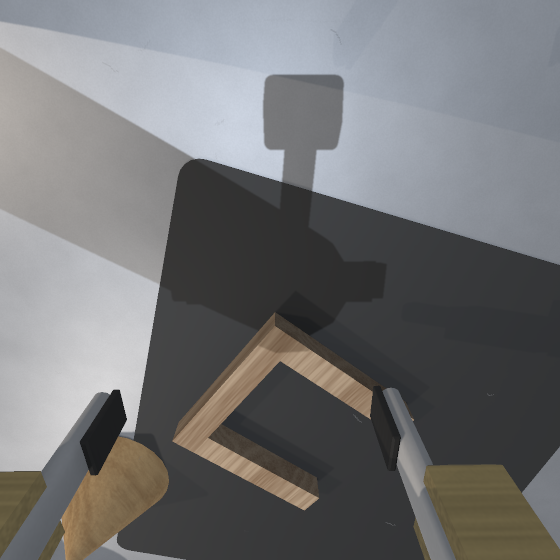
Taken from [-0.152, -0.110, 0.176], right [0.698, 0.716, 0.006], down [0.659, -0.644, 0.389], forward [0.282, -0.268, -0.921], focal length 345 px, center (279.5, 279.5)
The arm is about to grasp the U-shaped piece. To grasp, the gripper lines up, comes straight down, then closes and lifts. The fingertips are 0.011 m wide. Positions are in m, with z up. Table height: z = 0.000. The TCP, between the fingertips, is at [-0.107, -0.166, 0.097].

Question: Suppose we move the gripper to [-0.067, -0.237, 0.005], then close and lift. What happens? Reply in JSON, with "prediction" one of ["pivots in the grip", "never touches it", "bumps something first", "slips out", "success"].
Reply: {"prediction": "success"}

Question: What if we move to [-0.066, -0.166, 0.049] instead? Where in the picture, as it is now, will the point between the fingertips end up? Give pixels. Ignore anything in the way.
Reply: [320, 375]

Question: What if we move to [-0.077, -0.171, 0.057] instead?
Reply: [299, 381]
